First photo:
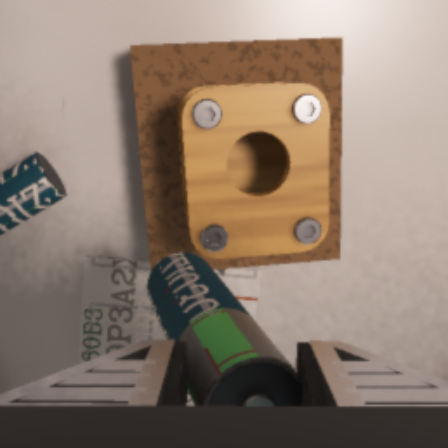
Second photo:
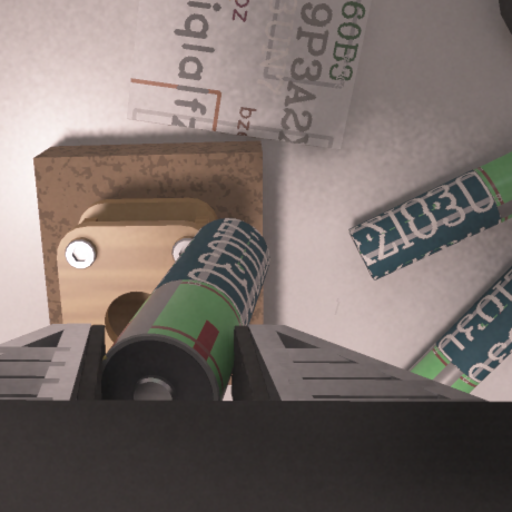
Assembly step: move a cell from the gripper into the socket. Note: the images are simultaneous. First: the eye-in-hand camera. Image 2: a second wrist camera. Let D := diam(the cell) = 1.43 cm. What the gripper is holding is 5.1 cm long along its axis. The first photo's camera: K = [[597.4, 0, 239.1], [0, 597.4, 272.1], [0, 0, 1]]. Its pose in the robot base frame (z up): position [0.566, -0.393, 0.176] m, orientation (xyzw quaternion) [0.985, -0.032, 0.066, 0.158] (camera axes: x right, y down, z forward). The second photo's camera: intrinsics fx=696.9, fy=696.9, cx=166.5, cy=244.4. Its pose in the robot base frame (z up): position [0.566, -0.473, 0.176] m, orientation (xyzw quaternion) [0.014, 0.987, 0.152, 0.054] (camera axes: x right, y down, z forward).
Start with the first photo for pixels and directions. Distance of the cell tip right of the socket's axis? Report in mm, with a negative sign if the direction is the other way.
-19.2
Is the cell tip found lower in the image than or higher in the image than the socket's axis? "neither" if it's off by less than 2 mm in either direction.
lower
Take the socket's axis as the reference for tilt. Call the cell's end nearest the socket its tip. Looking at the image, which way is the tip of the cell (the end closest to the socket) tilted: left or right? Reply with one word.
left
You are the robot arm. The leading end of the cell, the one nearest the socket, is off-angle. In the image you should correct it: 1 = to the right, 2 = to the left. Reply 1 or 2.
1
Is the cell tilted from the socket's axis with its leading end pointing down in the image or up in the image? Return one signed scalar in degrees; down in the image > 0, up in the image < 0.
0
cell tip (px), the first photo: (181, 285)
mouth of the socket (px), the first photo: (258, 164)
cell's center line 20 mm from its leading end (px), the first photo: (203, 321)
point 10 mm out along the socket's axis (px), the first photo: (266, 170)
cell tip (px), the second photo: (229, 256)
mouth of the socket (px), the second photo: (138, 323)
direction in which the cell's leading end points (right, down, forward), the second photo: [0.25, -0.29, 0.93]
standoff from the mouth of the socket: 18.4 mm
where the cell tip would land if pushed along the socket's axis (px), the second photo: (231, 227)
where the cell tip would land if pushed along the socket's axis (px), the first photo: (177, 259)
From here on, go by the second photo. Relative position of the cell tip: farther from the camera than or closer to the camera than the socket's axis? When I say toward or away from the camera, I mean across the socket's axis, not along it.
closer
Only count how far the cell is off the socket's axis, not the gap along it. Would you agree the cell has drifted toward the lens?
Yes
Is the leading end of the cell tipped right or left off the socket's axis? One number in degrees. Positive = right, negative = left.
8
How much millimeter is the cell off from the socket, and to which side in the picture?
14.3 mm to the right
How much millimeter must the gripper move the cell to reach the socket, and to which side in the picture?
14.3 mm to the left
